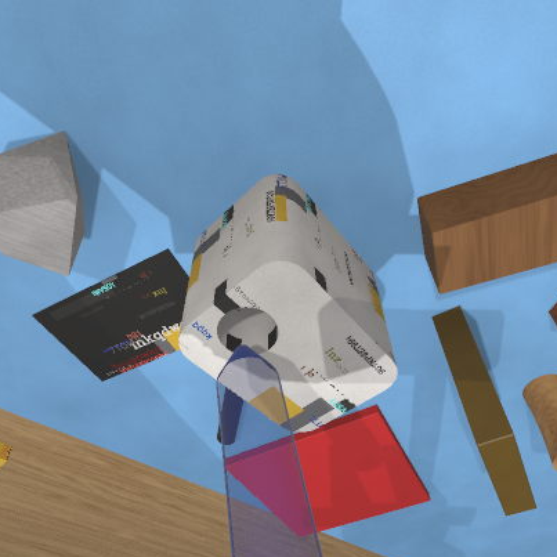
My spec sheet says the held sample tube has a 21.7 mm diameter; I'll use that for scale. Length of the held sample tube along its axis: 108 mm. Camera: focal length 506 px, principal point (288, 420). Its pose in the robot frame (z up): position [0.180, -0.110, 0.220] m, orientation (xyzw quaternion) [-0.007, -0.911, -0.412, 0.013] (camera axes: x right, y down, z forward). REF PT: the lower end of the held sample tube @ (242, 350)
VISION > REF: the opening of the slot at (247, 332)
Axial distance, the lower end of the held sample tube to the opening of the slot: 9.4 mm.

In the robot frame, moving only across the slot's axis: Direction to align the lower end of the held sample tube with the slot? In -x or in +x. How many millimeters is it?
-x, 1.6 mm
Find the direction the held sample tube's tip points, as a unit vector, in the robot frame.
[0.13, 0.10, -0.99]
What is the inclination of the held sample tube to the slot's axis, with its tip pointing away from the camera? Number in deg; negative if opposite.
+6
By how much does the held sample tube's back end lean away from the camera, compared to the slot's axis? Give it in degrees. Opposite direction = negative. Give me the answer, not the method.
-6
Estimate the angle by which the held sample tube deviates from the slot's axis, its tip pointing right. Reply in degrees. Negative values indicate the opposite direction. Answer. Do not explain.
-7
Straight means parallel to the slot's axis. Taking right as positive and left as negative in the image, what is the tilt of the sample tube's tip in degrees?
-7°
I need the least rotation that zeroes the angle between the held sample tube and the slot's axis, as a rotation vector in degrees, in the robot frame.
[-6, 8, 0]
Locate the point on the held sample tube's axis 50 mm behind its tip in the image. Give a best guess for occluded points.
(258, 447)
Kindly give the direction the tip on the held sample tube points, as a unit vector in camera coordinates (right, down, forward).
[-0.16, -0.67, 0.72]
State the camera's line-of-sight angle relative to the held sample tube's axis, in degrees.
35 deg
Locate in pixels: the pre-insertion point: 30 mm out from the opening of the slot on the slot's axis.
(245, 388)
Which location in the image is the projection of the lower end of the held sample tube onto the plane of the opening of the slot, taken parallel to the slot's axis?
(243, 334)
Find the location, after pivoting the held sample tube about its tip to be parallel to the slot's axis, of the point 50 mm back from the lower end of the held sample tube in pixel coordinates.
(237, 459)
